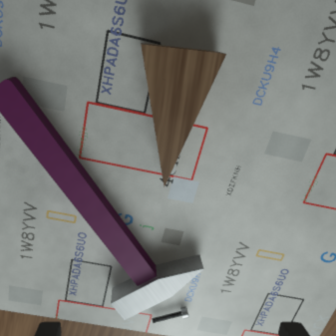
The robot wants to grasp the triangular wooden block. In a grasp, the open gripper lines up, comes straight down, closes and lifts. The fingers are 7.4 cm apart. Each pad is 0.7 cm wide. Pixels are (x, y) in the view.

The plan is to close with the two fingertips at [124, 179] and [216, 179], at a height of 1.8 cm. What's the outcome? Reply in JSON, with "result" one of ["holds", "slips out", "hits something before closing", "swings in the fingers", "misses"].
{"result": "holds"}
